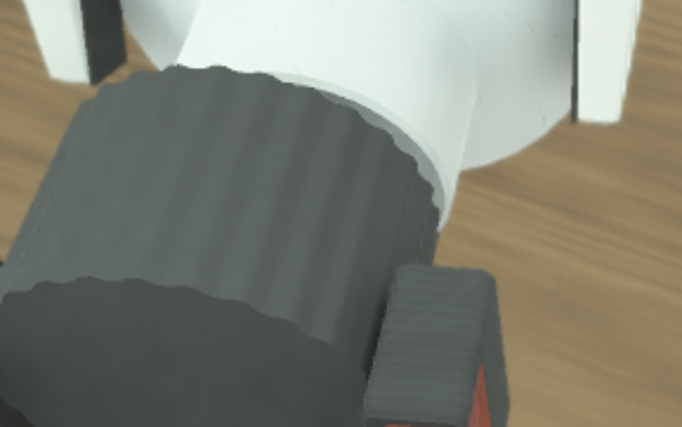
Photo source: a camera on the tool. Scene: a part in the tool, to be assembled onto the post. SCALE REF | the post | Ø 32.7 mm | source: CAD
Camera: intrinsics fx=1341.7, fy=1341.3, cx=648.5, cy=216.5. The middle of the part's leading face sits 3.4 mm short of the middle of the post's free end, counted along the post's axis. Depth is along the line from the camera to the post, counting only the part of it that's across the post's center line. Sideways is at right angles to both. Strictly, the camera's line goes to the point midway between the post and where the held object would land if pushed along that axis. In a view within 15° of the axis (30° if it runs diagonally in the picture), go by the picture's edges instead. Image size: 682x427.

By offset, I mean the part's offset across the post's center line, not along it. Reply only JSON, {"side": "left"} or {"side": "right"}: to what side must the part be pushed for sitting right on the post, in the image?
{"side": "right"}

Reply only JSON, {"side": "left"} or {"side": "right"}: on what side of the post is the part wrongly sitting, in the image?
{"side": "left"}

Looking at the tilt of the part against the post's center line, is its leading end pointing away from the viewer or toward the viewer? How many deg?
0°

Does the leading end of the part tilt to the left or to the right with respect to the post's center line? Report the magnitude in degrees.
0°

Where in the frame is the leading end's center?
(256, 195)

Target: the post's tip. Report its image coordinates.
(300, 180)

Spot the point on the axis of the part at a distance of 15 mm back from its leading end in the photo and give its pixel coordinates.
(216, 311)

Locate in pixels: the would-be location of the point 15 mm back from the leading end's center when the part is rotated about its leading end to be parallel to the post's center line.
(216, 311)

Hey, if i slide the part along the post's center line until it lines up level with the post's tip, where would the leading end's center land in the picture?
(264, 170)
